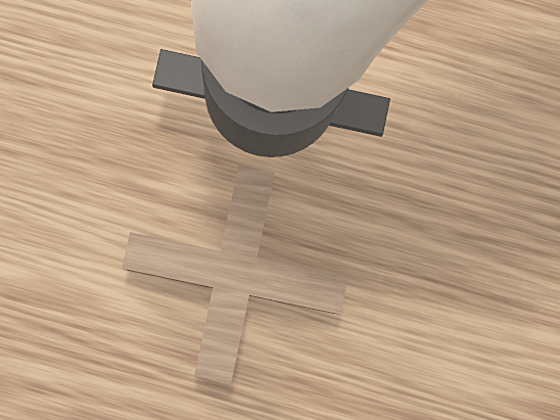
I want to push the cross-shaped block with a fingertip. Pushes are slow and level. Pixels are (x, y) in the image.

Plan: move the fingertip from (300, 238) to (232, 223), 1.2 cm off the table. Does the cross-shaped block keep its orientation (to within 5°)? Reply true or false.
false
